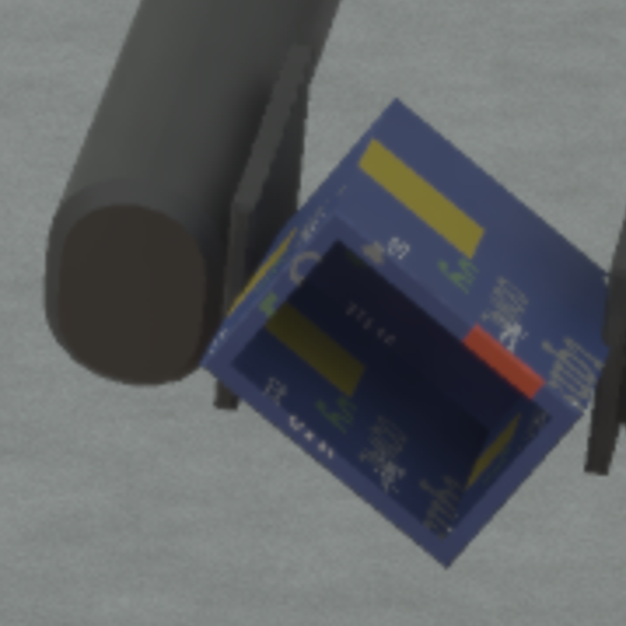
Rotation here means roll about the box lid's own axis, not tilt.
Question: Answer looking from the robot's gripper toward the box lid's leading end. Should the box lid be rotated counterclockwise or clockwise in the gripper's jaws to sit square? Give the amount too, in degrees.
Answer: Clockwise, 31 deg

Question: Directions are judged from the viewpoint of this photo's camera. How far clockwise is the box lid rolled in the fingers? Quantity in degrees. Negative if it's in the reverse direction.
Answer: 31

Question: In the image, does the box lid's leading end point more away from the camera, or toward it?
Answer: Toward
